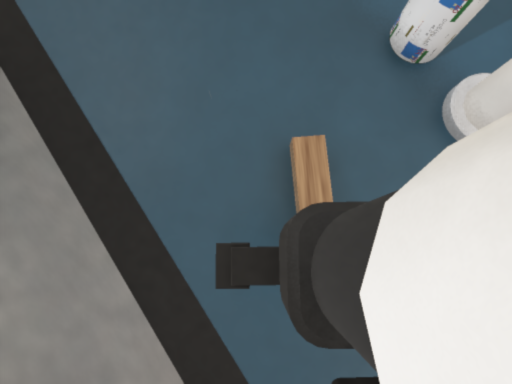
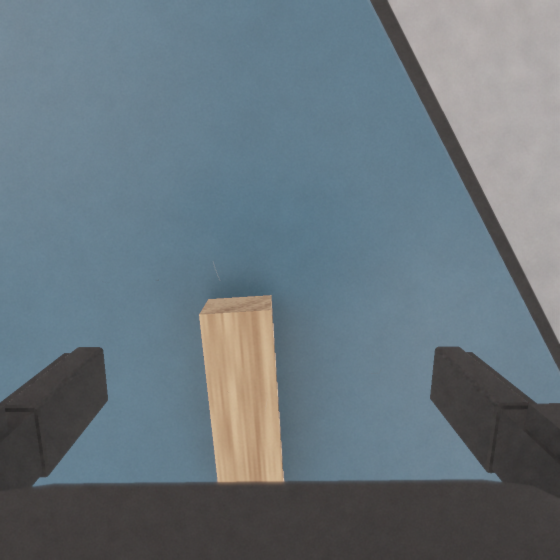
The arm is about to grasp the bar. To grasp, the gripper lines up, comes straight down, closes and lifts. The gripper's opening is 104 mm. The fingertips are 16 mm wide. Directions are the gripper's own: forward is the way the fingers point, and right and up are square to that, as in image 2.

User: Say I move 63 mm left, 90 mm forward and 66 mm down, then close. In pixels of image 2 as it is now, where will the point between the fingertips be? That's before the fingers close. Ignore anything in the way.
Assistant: (162, 408)

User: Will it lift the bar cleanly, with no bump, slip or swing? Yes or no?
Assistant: No

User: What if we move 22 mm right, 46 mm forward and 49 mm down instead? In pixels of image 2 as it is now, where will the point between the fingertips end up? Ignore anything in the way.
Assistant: (318, 425)

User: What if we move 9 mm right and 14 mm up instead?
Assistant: (300, 331)

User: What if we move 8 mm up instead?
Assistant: (270, 351)
